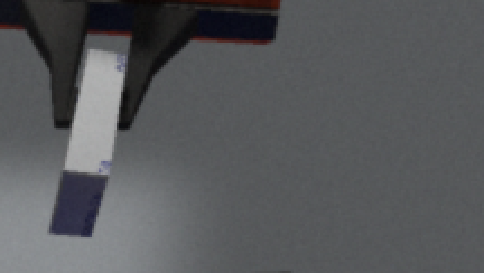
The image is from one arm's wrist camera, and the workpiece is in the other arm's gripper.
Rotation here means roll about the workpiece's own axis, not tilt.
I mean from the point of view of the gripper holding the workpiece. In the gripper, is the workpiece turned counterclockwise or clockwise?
counterclockwise
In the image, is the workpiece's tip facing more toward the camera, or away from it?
toward
